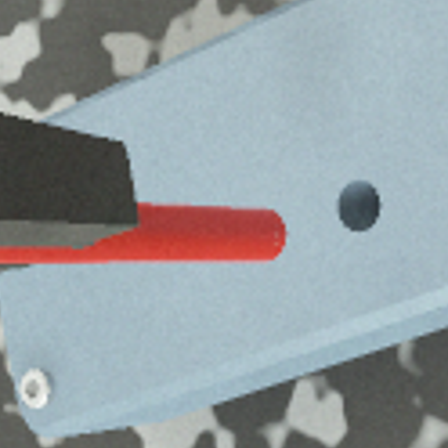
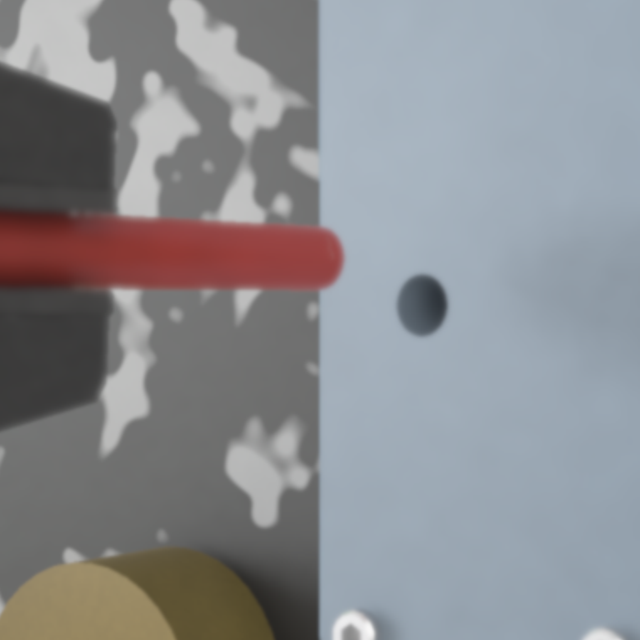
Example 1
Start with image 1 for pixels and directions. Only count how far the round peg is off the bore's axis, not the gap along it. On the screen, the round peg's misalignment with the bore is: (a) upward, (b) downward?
(b) downward
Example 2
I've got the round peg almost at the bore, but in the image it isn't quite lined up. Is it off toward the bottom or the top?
bottom
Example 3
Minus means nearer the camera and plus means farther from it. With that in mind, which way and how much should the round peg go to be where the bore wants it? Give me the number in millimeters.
-2.8 mm
